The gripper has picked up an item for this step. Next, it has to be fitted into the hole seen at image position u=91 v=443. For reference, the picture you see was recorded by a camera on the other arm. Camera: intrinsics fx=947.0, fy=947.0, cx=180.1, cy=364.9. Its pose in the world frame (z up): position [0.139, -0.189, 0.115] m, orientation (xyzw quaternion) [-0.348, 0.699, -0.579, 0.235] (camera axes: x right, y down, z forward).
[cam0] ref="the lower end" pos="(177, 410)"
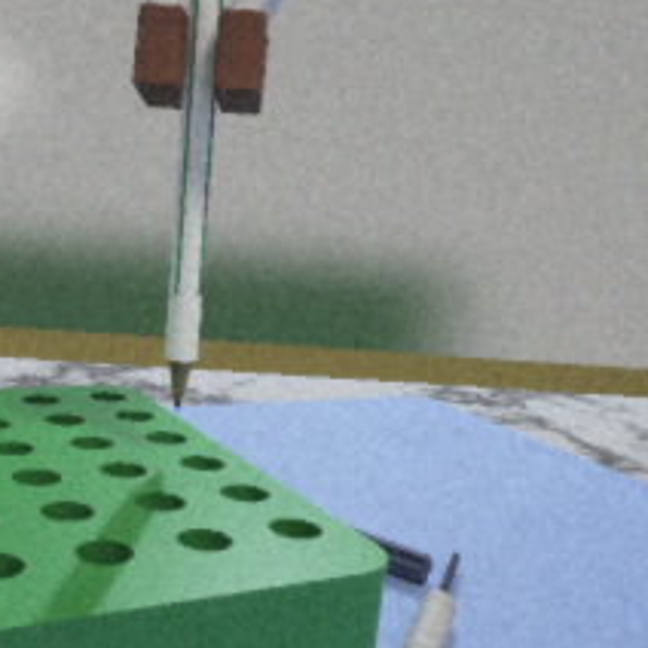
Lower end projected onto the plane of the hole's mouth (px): (173, 453)
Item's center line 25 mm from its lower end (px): (184, 303)
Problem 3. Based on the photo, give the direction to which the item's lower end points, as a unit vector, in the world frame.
[-0.02, 0.01, -1.00]
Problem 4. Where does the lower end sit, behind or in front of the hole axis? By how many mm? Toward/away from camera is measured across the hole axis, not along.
Can't tell exactly from this view: somewhere between 8 mm in front and 2 mm behind. A closer look or another angle would help.
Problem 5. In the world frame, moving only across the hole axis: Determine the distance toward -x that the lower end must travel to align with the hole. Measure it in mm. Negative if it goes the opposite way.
-16
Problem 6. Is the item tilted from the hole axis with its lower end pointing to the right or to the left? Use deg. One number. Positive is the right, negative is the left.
0
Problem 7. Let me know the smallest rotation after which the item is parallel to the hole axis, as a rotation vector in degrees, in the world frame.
[0, -1, 0]
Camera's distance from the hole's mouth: 22.8 cm
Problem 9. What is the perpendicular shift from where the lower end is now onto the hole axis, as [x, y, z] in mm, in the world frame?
[15.5, 12.7, 0.0]
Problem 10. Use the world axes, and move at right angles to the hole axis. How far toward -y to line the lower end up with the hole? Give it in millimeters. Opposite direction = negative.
-13
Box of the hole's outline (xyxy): [69, 436, 113, 449]
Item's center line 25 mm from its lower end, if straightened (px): (185, 304)
